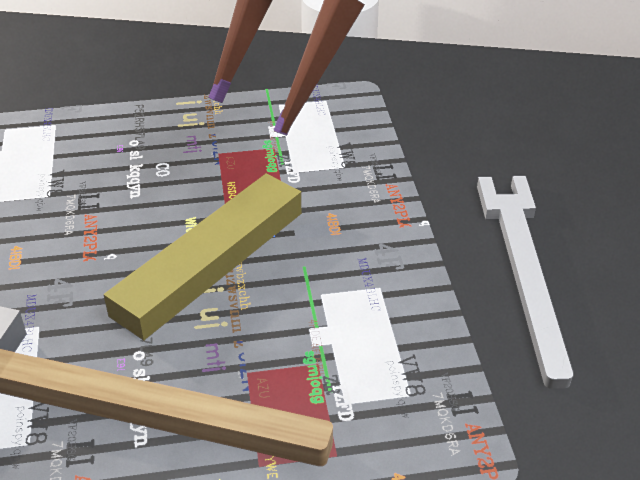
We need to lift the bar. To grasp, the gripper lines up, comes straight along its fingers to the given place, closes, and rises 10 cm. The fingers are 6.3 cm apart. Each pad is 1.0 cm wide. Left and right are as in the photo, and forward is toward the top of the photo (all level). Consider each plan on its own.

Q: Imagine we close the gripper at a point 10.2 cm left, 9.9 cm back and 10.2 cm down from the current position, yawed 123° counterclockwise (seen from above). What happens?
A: It slips out as the fingers close.

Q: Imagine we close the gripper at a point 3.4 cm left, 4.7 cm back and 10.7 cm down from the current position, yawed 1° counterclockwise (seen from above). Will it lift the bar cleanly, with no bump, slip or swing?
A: Yes

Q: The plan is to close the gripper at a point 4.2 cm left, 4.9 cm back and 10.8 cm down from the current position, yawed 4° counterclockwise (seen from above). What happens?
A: It's held firmly, and lifts cleanly.
